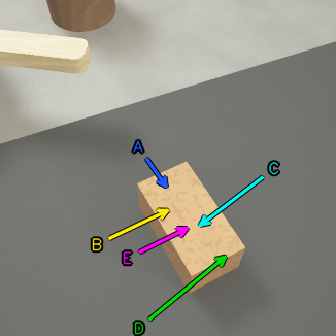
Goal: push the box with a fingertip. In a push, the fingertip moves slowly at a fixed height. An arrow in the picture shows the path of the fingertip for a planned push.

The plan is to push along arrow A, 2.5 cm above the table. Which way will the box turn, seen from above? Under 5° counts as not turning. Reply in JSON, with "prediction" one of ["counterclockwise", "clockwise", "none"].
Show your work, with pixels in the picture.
The push goes from (147, 159) to (166, 186).
In the picture, it goes mostly down.
The center of mass is at (187, 225). Projected to the push's height, it's at (188, 219).
The push's line passes through the center of mass.
Pushing down, through the center of mass, slides it with almost no turn.
Answer: {"prediction": "none"}
